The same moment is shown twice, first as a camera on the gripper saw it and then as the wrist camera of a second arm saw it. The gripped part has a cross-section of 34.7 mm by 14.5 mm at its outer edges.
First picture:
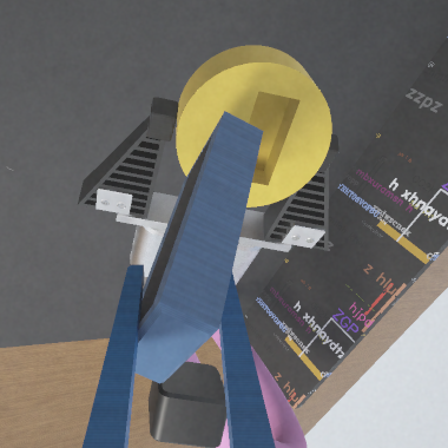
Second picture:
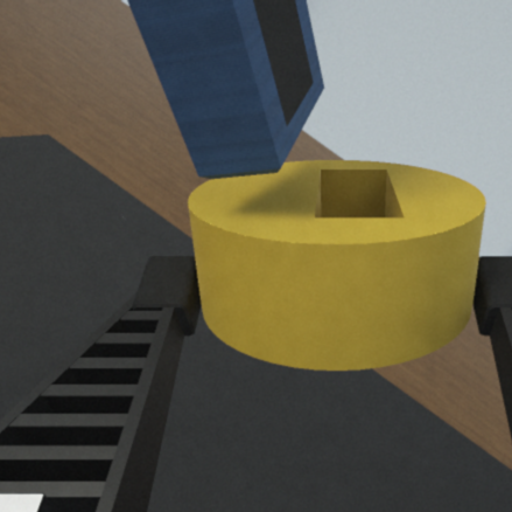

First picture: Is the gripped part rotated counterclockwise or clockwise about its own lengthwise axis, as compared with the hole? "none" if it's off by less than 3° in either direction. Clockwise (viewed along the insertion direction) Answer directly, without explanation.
clockwise
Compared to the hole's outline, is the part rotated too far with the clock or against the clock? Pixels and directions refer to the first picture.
with
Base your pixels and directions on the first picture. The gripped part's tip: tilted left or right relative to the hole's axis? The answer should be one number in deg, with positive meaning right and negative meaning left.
16
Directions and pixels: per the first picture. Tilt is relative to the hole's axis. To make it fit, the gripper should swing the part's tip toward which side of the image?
Left
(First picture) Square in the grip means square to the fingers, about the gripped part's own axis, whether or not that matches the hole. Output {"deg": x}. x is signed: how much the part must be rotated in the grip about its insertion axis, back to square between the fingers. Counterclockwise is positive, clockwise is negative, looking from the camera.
{"deg": 23}
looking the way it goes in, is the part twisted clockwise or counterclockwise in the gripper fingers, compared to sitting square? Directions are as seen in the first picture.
clockwise
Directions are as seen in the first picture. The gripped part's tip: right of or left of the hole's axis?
left
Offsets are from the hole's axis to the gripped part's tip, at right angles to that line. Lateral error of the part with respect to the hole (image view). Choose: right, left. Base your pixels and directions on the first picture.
Left
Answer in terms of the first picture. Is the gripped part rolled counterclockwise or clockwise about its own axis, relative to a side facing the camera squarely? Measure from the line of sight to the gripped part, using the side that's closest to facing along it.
clockwise
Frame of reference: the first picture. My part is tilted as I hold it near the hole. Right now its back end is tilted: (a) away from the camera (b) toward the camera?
a
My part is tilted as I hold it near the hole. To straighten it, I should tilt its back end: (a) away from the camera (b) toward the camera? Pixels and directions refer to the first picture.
b
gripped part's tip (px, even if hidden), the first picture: (221,155)
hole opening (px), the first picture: (263,141)
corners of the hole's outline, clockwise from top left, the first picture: (258,91), (300,100), (268,185), (230,178)
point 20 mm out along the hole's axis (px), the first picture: (271,165)
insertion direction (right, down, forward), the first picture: [0.02, -0.60, 0.80]
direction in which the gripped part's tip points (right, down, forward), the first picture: [0.25, -0.71, 0.66]
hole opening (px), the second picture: (356,190)
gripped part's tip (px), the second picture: (270,134)
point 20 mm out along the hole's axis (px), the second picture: (357,84)
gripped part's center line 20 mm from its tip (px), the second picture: (237,17)
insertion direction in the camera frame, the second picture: [0.00, 0.89, 0.45]
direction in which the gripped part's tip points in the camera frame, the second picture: [0.19, 0.75, 0.63]
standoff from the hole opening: 11.6 mm
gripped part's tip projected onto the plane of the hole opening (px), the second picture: (274,195)
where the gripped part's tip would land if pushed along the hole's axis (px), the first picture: (219,141)
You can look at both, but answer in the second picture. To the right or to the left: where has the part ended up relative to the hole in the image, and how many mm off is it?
To the left, 16.5 mm
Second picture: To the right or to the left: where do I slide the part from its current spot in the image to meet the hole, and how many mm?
To the right, 16.5 mm
